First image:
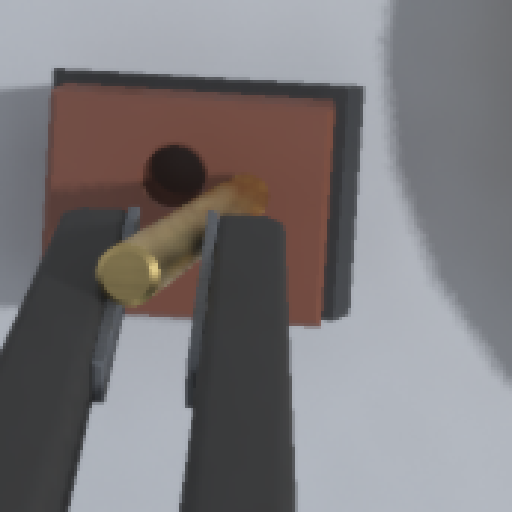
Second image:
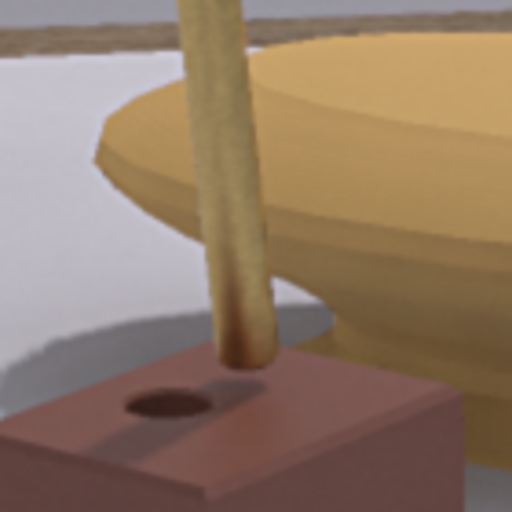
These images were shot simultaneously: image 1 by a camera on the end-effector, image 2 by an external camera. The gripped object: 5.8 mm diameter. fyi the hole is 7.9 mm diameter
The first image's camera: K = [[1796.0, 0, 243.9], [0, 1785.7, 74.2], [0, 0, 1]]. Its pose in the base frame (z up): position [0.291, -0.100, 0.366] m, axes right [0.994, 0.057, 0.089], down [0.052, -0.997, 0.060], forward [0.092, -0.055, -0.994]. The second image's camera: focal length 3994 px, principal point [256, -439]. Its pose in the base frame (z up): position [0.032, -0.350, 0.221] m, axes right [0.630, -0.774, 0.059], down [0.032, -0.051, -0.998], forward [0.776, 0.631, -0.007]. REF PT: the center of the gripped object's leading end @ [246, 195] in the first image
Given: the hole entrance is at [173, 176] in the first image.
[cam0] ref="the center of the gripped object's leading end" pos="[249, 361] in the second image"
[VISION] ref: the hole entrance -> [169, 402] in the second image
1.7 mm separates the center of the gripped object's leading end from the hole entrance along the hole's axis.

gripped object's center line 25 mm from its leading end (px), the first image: [207, 222]
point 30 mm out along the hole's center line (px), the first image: [152, 207]
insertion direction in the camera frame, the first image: [0.04, -0.05, 1.00]
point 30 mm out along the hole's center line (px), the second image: [161, 69]
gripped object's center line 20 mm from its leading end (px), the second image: [225, 152]
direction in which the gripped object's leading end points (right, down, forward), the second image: [0.10, 0.97, 0.21]
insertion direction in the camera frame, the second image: [0.02, 0.99, 0.10]
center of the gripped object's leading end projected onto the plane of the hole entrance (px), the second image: [249, 379]
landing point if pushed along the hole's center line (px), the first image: [247, 194]

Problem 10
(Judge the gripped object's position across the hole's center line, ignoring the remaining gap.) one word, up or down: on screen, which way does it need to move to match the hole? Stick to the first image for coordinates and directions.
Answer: up

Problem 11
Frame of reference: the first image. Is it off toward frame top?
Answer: No

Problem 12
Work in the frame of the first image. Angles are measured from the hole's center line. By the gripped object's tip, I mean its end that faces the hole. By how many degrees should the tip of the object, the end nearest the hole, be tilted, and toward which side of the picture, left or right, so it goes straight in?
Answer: 8° to the left

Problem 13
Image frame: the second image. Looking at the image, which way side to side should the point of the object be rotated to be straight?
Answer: Left

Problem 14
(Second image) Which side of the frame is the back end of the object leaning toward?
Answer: Left
